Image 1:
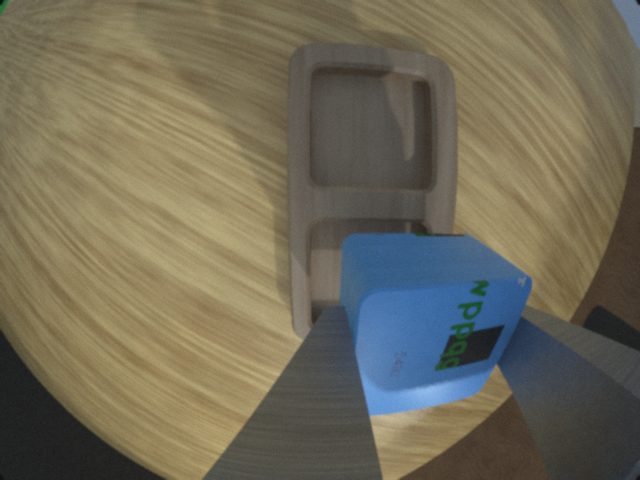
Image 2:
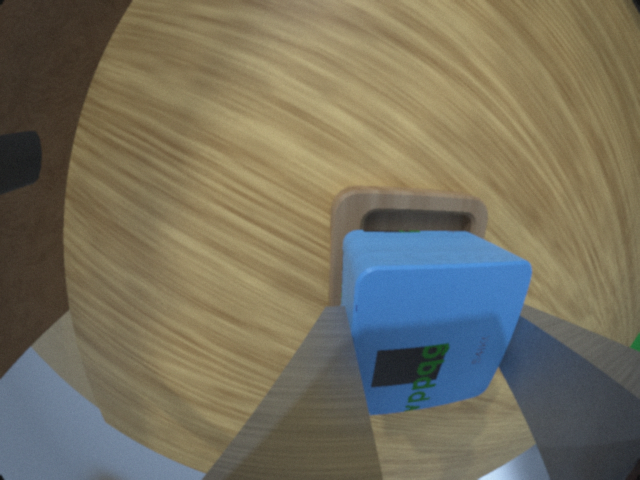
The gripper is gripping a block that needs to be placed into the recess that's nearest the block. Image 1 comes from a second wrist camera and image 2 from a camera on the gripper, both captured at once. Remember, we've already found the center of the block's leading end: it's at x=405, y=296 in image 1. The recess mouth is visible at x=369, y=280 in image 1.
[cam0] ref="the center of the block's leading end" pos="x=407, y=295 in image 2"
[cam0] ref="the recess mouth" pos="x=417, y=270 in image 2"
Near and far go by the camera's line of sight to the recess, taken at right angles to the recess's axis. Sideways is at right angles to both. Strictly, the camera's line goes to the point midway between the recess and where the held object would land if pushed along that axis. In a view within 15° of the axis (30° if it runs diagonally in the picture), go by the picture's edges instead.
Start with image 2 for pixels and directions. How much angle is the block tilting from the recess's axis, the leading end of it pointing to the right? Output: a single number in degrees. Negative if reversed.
-3
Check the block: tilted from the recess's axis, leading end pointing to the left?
yes
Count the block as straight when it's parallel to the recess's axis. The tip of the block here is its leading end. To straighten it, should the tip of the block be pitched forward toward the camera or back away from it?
The tip should be pitched forward toward the camera.
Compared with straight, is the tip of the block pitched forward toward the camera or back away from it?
The tip is pitched back away from the camera.
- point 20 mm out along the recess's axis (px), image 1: x=378, y=299
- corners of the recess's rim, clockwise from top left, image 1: x=309, y=221, x=430, y=223, x=414, y=326, x=310, y=330
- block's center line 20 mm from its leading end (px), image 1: x=421, y=326
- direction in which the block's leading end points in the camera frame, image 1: [-0.01, -0.35, 0.94]
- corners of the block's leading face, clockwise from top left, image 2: x=345, y=231, x=472, y=233, x=448, y=340, x=340, y=349
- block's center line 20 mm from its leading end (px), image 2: x=423, y=321
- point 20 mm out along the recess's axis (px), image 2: x=432, y=291
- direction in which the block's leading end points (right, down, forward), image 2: [0.01, -0.26, 0.97]
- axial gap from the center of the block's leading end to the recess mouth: 20.5 mm
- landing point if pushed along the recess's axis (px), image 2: x=394, y=273
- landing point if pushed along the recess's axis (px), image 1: x=392, y=277
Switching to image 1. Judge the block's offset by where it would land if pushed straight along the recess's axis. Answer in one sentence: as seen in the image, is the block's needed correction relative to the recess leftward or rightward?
Its needed correction is leftward.
